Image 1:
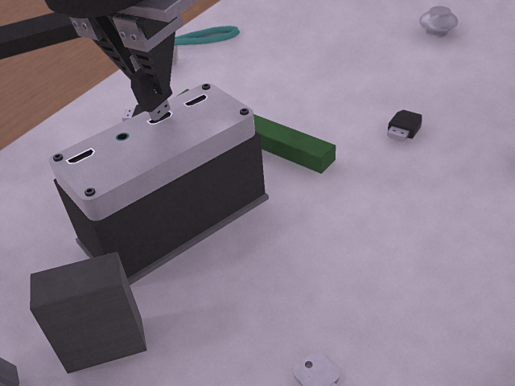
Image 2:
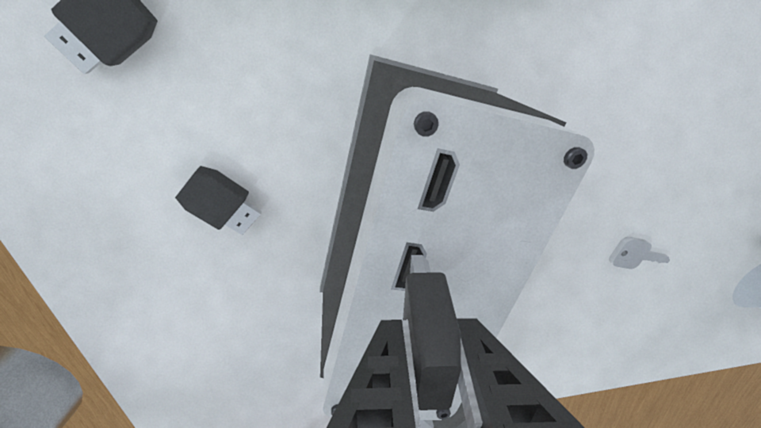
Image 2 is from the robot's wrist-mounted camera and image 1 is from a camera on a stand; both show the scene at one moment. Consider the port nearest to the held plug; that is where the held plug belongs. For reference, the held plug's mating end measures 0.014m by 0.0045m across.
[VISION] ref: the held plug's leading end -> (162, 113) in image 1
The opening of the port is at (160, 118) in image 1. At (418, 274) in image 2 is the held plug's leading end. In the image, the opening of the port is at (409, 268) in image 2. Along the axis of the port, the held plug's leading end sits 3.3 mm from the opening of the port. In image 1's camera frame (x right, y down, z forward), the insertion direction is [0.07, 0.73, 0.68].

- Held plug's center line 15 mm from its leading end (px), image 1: (153, 93)
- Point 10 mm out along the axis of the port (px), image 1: (157, 104)
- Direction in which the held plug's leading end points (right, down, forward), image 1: [0.21, 0.70, 0.69]
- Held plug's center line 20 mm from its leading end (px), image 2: (429, 340)
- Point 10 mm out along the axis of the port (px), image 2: (417, 292)
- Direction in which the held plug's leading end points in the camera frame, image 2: [-0.04, -0.56, 0.82]
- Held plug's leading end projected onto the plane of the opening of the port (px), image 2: (415, 266)
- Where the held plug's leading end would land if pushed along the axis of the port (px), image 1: (163, 118)
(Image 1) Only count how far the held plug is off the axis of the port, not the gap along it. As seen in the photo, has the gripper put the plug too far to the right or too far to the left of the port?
It has put it too far to the right.
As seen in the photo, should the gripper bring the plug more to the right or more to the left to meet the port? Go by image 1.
It should bring it more to the left.
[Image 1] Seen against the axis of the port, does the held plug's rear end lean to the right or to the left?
Left
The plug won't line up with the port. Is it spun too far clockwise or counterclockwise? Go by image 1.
It's spun 13.7° too far counterclockwise.
